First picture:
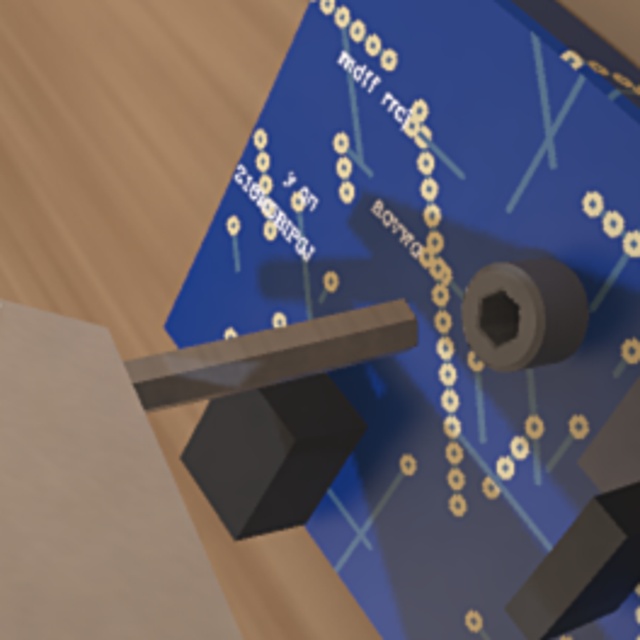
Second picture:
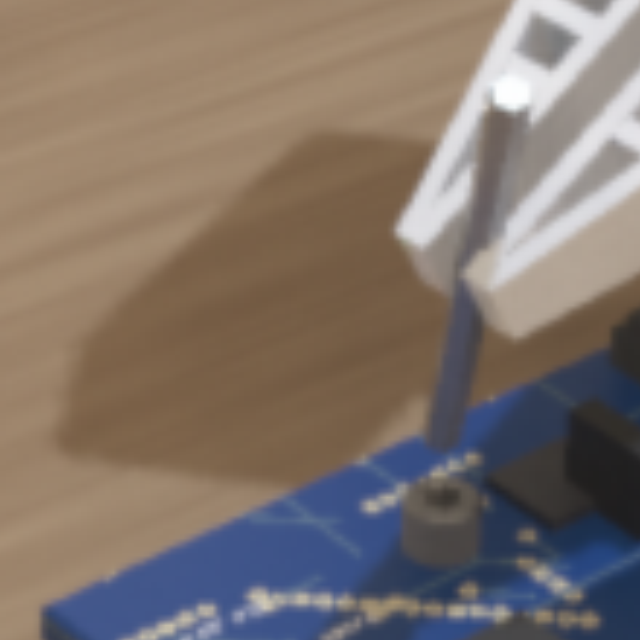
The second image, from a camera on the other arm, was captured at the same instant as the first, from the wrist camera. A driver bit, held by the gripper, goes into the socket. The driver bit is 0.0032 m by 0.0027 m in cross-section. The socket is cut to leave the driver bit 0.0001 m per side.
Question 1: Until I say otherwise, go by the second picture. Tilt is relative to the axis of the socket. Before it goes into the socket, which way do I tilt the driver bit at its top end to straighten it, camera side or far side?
Far side

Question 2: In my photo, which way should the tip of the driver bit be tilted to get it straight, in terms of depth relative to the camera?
Toward the camera

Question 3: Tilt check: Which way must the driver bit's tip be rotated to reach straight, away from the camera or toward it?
The tip must be rotated 21° toward the camera.

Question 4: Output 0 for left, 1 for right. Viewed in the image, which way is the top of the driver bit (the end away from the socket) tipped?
1

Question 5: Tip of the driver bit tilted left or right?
Left

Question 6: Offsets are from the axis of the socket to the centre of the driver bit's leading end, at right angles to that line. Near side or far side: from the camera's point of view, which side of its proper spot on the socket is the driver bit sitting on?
Near side

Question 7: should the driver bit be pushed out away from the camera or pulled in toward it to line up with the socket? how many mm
pushed out away from the camera, 1.3 mm

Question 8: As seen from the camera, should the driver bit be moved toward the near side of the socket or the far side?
far
